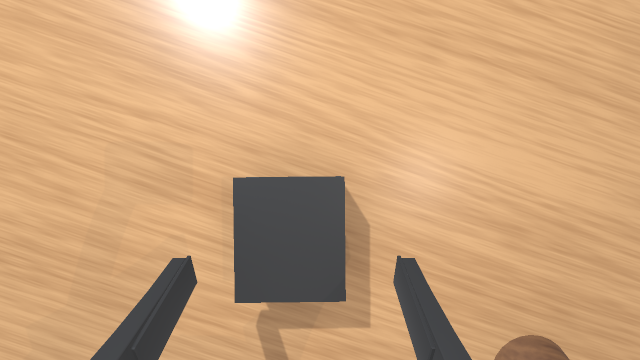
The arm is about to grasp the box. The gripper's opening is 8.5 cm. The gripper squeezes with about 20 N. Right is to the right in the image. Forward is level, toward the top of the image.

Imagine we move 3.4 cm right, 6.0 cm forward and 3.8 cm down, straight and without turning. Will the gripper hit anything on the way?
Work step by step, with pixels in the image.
Path of the gripper's tip: (294, 269) to (362, 138)
Height above the table: 5.1 cm to 1.3 cm
After 2.8 cm, a finger hits the box at (233, 222).
Answer: Yes.

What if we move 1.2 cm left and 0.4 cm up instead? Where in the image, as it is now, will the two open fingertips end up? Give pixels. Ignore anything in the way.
(160, 272) and (368, 272)

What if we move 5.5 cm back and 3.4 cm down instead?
(222, 348) and (377, 348)
